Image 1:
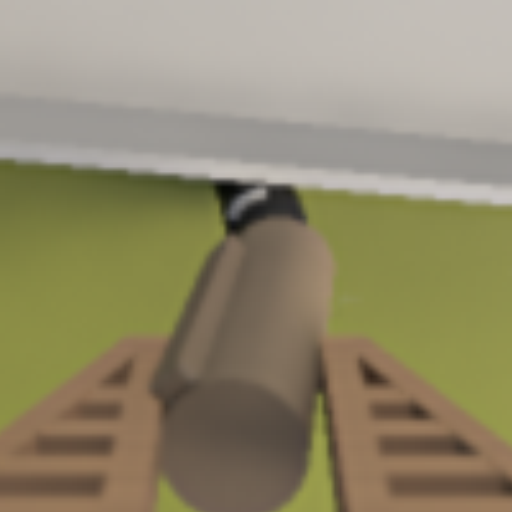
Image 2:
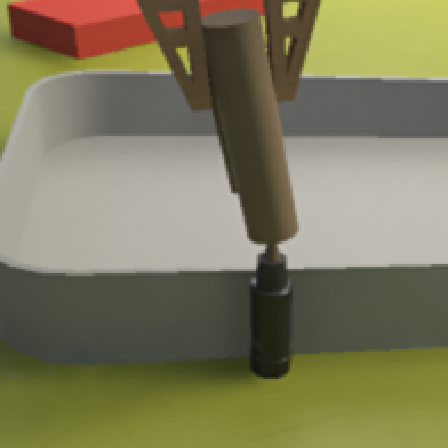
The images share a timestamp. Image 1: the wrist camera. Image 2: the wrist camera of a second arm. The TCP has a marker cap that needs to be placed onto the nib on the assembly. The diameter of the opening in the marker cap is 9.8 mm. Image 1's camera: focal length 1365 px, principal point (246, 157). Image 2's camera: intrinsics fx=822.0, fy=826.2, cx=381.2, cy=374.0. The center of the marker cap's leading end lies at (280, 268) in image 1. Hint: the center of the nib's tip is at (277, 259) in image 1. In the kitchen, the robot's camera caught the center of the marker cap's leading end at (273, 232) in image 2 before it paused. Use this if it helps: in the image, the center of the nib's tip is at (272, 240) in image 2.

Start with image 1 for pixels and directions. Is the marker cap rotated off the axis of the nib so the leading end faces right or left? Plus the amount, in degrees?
10° right

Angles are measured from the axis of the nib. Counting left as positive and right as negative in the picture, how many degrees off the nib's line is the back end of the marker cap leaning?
10°

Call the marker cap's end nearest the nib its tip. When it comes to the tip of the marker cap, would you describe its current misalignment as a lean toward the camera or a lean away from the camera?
Away

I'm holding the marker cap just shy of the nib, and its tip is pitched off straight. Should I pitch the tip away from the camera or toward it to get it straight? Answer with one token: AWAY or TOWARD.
TOWARD
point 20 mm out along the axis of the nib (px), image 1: (296, 317)
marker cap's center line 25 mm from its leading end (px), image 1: (262, 339)
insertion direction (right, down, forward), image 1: [-0.09, -0.26, 0.96]
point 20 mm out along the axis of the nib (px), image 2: (272, 166)
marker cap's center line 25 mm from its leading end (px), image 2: (254, 139)
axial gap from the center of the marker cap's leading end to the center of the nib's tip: 2.3 mm
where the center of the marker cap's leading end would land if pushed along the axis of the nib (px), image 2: (273, 240)
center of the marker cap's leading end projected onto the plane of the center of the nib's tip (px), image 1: (278, 262)
